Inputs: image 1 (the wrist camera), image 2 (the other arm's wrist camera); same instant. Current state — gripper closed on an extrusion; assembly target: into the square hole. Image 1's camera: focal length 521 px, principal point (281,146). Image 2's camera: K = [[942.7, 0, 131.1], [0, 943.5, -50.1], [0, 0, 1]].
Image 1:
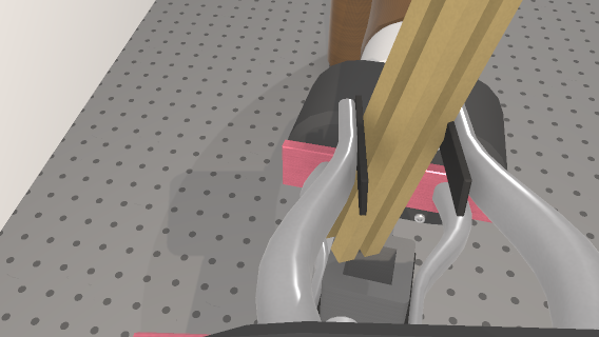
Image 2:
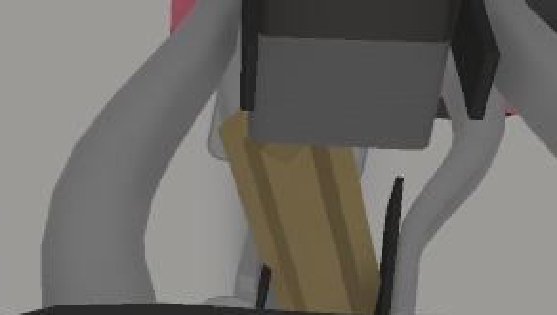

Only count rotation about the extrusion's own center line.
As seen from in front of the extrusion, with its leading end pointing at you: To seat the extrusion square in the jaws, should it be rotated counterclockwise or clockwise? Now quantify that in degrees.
28° counterclockwise

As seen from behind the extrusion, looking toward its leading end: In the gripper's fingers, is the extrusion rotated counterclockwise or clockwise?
counterclockwise

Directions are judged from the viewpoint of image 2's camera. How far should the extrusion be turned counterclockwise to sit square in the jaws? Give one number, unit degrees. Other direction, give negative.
28

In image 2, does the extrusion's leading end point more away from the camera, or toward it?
toward

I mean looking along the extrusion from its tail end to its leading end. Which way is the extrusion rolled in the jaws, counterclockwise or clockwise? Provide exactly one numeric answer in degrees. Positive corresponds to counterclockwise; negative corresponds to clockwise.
28
